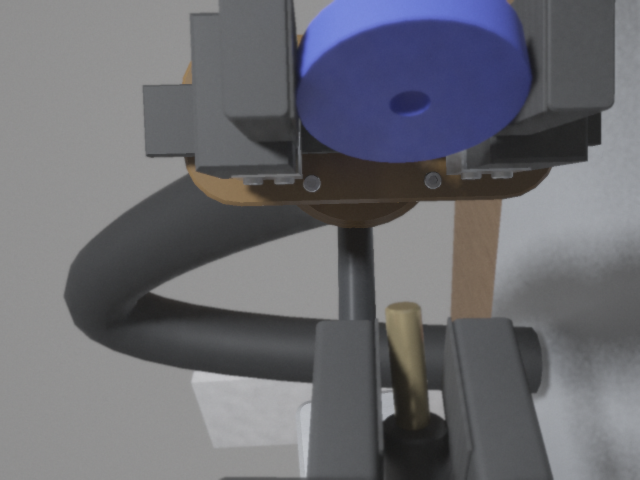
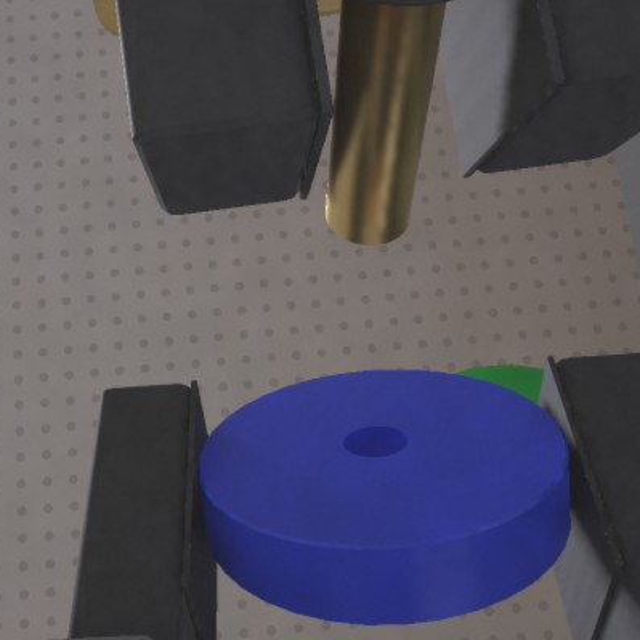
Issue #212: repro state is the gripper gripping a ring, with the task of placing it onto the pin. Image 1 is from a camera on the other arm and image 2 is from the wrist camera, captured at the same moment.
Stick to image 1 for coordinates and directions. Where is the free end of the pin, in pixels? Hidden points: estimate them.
(402, 305)

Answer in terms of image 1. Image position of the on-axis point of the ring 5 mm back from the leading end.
(408, 79)

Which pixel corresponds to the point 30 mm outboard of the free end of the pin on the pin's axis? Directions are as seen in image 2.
(341, 427)

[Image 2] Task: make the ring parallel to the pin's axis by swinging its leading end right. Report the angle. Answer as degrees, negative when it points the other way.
+13

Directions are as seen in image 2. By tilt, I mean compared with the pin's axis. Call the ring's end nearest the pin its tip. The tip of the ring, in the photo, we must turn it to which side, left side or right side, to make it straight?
right

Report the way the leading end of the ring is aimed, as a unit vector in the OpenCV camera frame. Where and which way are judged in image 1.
[-0.01, 0.92, -0.40]

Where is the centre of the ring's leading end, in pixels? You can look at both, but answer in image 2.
(375, 441)

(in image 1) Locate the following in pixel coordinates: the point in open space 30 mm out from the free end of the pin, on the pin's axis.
(387, 134)

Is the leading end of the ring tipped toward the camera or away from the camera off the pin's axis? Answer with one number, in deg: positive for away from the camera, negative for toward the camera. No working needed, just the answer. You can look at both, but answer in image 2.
+30

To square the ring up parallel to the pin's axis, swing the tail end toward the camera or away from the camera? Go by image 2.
away

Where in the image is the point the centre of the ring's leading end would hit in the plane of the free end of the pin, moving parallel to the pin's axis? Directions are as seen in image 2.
(417, 207)

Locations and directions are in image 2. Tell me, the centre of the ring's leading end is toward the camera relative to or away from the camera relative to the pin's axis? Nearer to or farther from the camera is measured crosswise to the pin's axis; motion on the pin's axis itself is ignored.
away

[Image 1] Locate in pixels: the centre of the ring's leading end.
(409, 103)

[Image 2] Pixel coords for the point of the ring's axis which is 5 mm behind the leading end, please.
(379, 483)

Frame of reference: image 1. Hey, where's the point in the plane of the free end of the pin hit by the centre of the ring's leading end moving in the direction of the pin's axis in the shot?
(426, 305)

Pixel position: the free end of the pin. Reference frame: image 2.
(366, 219)

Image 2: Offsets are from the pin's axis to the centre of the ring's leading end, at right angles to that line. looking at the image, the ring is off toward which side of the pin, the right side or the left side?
the right side

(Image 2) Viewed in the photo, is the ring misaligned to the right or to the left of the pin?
Right

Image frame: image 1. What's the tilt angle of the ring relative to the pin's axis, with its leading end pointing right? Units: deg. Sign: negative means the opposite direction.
-1

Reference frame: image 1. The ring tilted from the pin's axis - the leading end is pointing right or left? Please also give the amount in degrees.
left, 1°

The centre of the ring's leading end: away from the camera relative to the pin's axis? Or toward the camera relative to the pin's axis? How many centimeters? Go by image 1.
toward, 0.05 cm

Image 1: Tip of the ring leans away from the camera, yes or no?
No

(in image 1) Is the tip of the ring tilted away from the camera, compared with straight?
No
